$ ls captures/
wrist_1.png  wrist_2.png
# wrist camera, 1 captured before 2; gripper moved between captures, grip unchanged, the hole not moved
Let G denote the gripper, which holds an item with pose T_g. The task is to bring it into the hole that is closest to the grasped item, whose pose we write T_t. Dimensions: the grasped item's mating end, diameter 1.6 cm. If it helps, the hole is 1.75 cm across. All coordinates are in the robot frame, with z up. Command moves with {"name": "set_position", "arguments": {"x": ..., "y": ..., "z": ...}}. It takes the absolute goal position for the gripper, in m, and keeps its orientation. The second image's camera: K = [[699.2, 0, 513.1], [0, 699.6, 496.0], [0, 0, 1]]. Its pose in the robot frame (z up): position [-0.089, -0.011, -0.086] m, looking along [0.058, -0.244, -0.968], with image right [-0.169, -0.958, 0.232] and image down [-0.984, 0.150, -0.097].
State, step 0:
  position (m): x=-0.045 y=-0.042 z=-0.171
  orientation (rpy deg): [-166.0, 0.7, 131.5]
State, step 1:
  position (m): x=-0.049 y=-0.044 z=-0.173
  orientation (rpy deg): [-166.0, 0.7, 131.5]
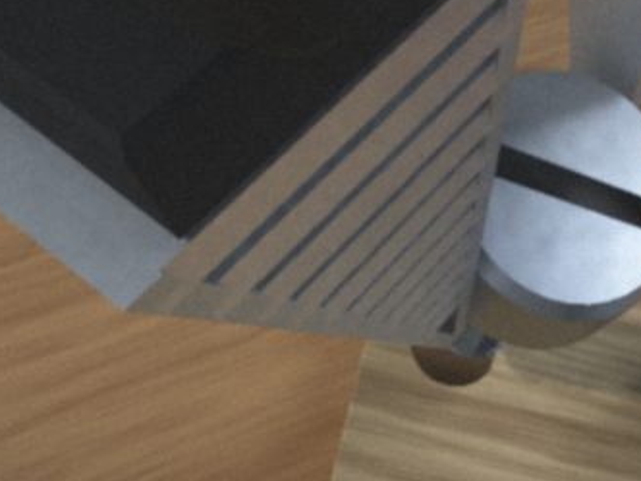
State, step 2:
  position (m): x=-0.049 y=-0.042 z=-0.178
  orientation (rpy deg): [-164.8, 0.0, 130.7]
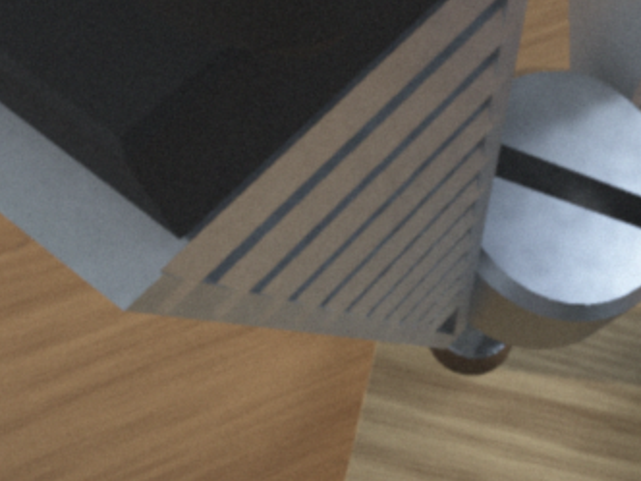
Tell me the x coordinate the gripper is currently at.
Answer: -0.049 m
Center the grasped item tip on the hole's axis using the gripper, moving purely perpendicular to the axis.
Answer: {"name": "set_position", "arguments": {"x": -0.050, "y": -0.043, "z": -0.178}}
